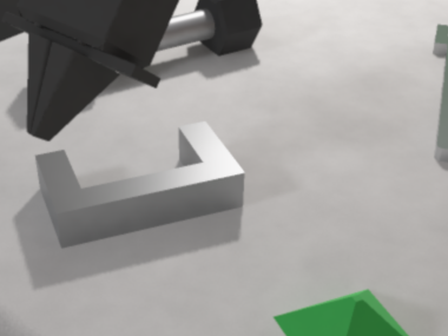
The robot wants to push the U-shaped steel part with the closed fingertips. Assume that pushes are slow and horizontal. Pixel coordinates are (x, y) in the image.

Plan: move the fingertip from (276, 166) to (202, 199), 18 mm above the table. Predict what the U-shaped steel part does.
It slides, and turns clockwise by about 15° (seen from above).

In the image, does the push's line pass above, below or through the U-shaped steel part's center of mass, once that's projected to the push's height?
Below it

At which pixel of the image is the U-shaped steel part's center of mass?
(142, 188)

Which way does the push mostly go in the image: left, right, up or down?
left
